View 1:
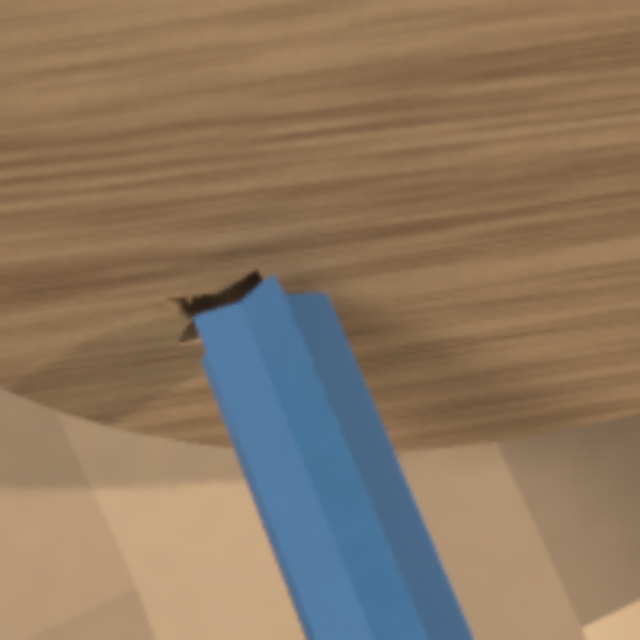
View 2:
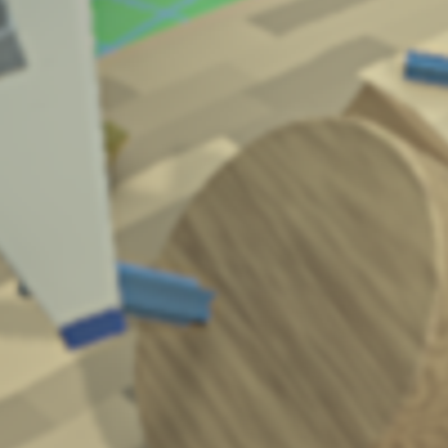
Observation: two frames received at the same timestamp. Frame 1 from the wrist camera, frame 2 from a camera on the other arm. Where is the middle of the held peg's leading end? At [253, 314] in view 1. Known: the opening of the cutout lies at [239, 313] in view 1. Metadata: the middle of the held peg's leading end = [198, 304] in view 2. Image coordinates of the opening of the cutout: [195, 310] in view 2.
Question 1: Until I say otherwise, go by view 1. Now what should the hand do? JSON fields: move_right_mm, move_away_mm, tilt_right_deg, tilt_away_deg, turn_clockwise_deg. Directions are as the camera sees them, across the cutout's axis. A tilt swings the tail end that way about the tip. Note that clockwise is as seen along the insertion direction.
{"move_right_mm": -1.0, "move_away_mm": 2.2, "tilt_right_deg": -15, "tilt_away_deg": 2, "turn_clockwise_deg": -3}
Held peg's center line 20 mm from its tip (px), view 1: [355, 569]
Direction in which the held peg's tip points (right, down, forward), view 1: [-0.41, -0.71, 0.58]
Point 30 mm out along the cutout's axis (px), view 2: [84, 268]
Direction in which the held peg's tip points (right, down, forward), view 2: [0.57, 0.02, 0.82]
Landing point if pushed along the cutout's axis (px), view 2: [203, 306]
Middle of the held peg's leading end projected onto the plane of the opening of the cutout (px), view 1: [252, 297]

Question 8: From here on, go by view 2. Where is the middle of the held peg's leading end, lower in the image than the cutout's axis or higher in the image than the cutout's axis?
Higher
